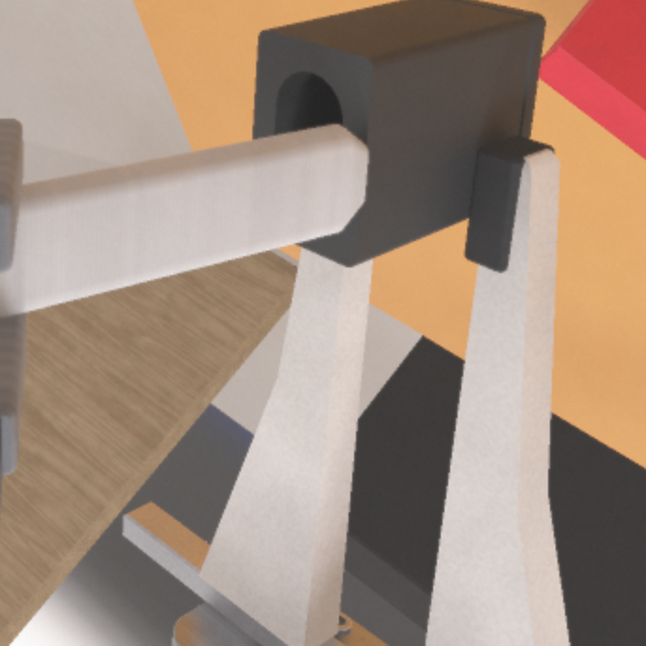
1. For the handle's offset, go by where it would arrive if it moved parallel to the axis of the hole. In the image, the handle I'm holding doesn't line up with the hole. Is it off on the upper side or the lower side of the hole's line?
lower
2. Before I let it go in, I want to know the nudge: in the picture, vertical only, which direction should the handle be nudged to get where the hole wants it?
Up
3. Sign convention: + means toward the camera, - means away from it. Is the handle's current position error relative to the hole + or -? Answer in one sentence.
The error is +.
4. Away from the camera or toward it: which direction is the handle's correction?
Away from the camera.
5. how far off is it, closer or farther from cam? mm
closer, 7.5 mm
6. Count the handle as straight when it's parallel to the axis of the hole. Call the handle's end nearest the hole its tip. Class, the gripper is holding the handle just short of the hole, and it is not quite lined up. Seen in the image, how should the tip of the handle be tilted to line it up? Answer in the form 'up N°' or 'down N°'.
up 5°
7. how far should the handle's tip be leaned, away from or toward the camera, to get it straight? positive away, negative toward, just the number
+6°
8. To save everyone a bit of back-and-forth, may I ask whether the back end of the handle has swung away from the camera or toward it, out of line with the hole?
Away
